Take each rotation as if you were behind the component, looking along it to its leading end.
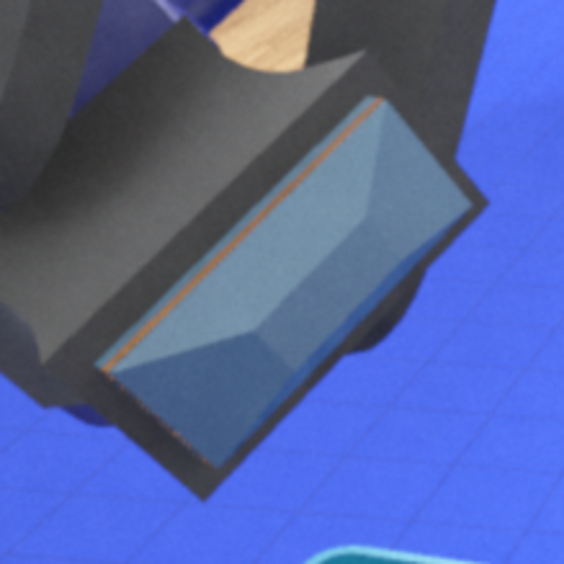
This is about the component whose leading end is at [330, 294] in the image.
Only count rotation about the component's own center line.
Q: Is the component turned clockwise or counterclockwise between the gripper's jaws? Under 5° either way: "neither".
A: Counterclockwise

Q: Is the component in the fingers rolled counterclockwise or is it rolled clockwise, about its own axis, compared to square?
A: Counterclockwise
